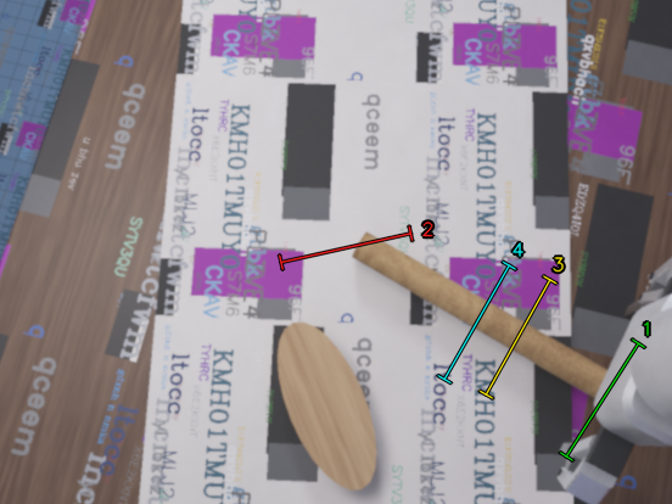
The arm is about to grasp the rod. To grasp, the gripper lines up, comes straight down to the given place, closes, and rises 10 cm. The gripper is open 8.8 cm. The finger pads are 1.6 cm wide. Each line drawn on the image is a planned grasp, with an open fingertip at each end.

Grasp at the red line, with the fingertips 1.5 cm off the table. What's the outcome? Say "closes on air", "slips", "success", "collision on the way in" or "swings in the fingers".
slips
